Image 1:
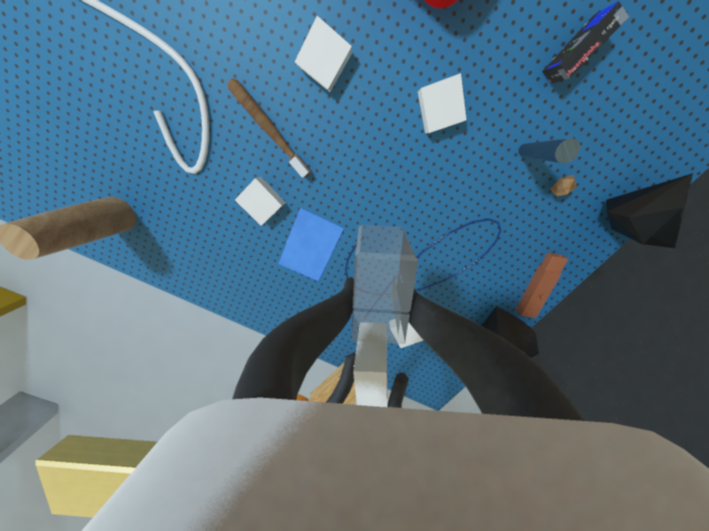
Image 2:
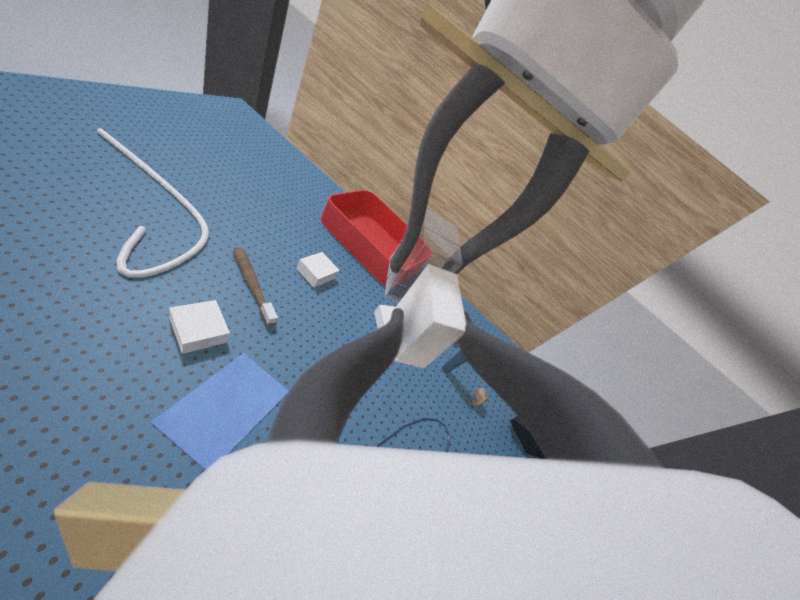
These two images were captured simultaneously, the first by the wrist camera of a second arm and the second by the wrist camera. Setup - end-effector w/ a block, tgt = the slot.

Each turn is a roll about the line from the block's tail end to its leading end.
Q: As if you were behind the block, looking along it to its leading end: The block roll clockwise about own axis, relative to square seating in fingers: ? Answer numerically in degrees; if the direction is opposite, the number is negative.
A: 25
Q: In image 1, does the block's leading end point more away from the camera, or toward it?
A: toward
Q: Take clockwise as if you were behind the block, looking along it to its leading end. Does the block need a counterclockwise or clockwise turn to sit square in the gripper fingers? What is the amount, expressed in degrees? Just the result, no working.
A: 25° counterclockwise
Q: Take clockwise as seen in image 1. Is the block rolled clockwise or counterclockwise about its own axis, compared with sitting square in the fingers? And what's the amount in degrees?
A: 25° counterclockwise
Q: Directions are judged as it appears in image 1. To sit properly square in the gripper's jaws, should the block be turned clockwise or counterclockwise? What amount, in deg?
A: 25° clockwise
